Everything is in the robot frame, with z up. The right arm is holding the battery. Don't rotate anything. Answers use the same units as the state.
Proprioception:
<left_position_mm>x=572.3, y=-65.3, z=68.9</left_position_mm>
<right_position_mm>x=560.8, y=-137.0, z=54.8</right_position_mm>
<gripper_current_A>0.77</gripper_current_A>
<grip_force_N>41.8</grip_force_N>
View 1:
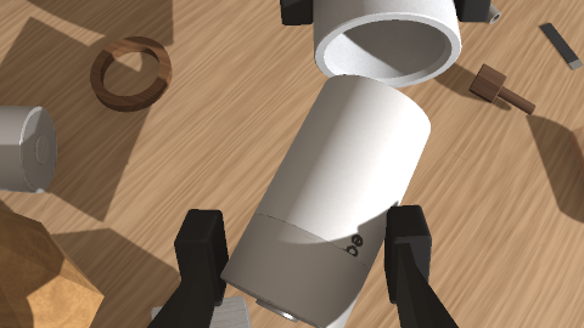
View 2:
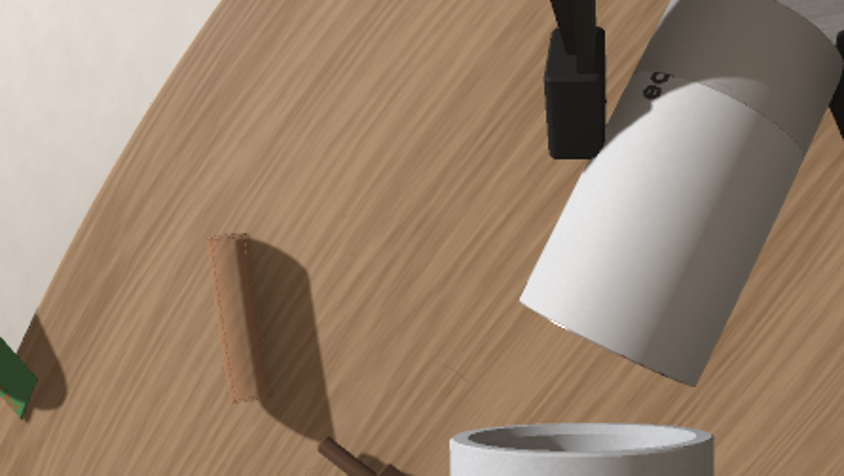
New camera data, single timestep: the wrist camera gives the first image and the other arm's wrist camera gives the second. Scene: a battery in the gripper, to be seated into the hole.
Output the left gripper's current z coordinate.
68.9 mm
